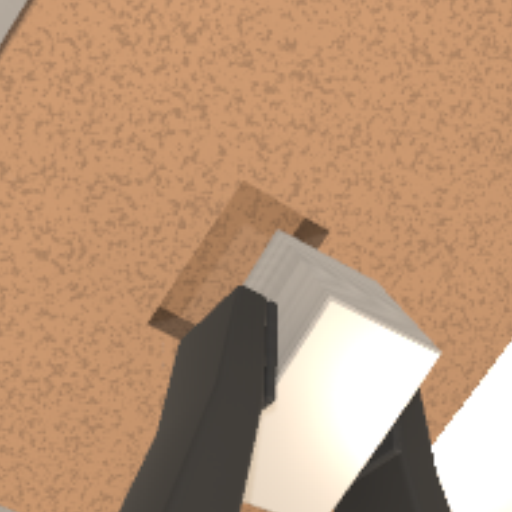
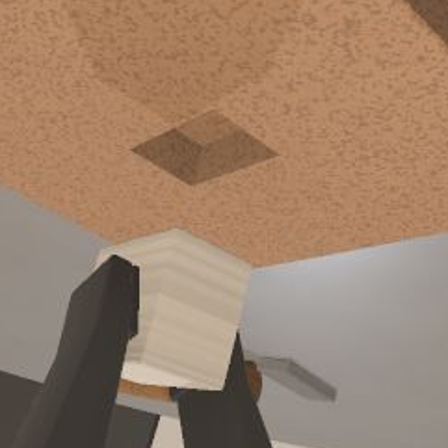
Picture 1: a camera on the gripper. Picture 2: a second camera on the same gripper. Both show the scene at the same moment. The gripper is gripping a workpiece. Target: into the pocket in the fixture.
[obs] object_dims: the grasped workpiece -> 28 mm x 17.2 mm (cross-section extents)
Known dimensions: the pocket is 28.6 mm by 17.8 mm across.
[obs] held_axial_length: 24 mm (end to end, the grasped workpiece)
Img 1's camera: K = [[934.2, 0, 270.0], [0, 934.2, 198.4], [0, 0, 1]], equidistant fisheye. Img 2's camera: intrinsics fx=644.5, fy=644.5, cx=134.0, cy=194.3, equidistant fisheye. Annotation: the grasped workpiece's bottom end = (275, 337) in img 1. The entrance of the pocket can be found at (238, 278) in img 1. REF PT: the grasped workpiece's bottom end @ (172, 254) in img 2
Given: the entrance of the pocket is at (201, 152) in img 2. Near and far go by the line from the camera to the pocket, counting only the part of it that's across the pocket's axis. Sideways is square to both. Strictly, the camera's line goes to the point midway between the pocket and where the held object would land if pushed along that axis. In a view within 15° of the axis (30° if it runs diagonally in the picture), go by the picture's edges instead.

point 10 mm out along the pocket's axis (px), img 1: (253, 304)
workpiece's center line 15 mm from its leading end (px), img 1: (304, 387)
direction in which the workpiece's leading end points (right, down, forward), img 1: [-0.24, -0.29, 0.92]
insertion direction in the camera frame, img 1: [-0.25, -0.33, 0.91]
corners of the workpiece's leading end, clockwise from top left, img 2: (101, 247), (178, 226), (252, 262), (168, 277)
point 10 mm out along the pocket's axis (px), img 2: (189, 194)
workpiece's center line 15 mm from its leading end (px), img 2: (152, 328)
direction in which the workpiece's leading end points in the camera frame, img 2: [0.27, -0.89, 0.37]
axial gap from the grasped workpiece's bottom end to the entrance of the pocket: 22.9 mm
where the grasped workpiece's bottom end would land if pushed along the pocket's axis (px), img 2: (200, 154)
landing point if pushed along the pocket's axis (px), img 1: (238, 272)

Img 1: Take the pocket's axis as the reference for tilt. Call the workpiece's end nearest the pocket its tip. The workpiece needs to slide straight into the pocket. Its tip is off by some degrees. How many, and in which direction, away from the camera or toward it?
2 degrees, away from the camera.

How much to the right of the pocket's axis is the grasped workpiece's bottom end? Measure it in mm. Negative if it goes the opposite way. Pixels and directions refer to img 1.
+0.5

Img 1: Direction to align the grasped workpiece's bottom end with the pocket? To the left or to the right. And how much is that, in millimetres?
0.5 mm left
